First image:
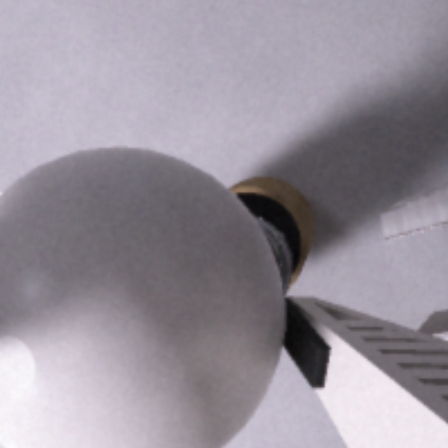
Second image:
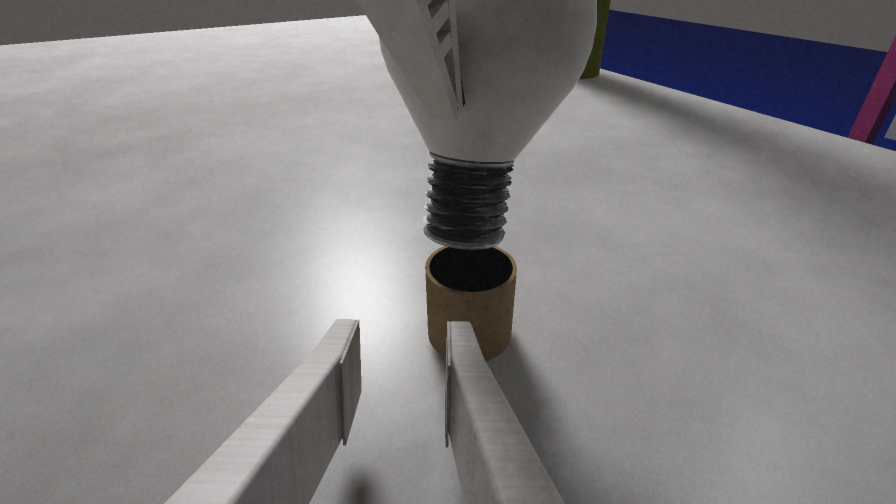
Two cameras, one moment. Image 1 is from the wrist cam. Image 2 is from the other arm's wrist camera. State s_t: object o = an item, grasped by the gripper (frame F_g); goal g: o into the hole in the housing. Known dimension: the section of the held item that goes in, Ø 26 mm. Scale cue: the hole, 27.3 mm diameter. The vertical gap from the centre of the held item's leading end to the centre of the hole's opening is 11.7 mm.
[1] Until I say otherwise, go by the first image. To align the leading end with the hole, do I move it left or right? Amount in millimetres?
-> 1 mm left
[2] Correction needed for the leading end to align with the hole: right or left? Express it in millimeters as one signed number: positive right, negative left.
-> -1
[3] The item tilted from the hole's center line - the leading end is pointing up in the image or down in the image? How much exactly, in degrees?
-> 1 degree down
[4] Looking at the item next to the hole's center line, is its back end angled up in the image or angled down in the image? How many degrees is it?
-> 1 degree up
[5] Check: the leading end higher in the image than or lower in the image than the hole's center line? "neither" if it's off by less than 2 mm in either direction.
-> lower
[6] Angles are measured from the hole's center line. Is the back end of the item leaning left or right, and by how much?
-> Left, 13°
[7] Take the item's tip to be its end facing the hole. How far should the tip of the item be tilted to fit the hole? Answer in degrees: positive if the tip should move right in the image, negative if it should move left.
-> -13°
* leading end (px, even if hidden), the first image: [241, 267]
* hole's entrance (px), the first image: [244, 248]
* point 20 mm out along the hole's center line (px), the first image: [231, 264]
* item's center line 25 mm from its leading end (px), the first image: [196, 286]
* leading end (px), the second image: [463, 235]
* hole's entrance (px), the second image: [470, 265]
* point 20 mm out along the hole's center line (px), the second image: [472, 212]
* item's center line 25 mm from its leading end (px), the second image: [471, 155]
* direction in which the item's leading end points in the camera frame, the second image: [-0.09, 0.92, 0.37]
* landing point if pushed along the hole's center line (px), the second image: [462, 266]
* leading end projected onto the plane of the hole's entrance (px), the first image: [248, 258]
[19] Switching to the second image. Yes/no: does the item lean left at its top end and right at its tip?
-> no
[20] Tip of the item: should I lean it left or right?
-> Right.
